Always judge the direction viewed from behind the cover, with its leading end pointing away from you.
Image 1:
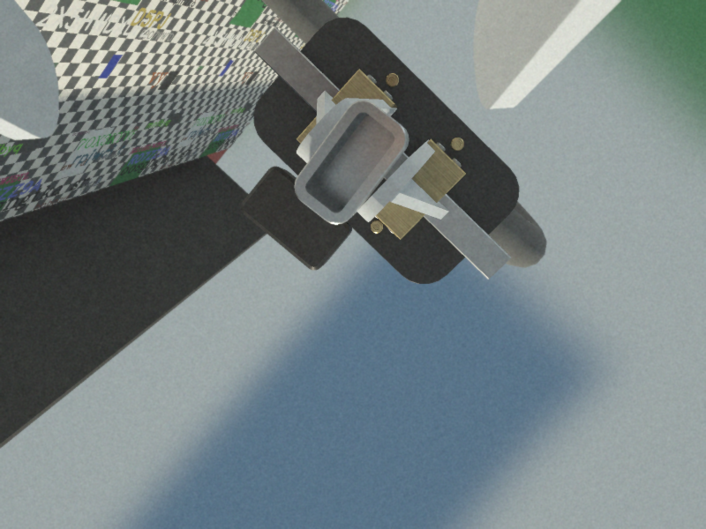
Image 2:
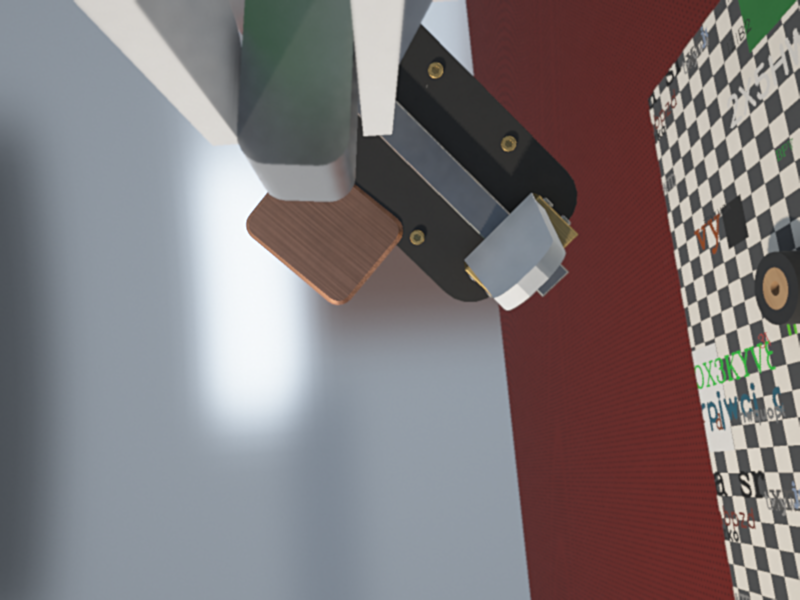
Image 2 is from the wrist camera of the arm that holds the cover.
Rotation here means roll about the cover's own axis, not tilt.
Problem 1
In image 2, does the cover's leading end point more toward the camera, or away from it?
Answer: away
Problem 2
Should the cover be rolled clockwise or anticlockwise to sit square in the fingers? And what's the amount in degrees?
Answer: anticlockwise, 6.0°
